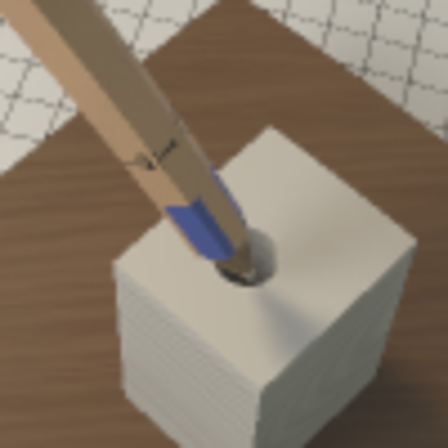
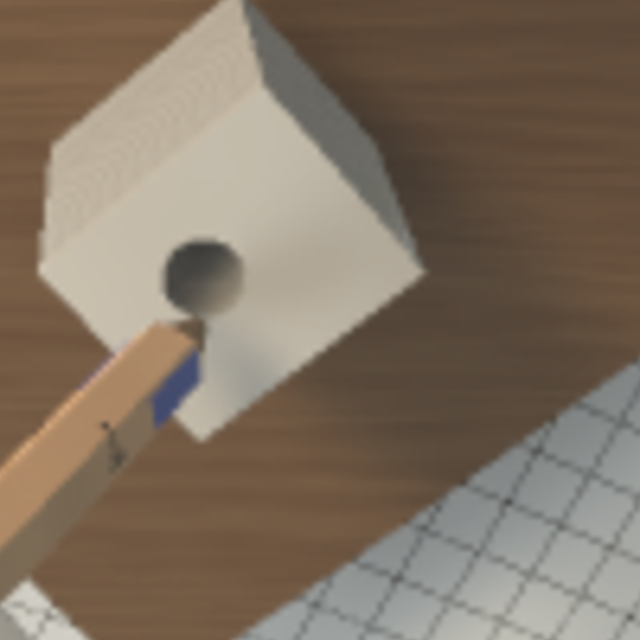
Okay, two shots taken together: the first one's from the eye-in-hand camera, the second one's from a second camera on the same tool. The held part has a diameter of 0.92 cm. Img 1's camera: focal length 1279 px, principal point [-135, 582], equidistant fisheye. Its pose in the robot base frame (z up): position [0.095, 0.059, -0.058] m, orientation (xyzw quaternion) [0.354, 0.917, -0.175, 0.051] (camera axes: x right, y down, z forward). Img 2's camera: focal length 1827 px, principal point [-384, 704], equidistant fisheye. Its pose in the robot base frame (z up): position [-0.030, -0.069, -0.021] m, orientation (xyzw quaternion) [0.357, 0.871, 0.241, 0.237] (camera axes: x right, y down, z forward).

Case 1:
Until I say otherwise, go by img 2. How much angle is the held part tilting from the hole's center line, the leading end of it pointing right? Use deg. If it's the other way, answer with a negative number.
22
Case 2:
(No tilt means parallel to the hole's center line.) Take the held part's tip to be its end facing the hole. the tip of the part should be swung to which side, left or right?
left
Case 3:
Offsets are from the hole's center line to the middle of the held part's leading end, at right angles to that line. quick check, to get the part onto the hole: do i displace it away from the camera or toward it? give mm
toward the camera, 4.3 mm
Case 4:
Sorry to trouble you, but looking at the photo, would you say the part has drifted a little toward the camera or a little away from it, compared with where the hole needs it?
away
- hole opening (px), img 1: [246, 256]
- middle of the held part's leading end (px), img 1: [250, 278]
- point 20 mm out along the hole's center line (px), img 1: [252, 177]
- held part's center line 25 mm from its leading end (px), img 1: [185, 186]
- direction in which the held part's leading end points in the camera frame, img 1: [0.56, 0.27, 0.78]
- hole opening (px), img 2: [204, 279]
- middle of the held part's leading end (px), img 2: [205, 318]
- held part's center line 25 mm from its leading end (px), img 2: [124, 403]
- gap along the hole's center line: 1.3 mm
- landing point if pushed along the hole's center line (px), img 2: [204, 313]
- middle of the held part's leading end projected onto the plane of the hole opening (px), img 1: [250, 282]
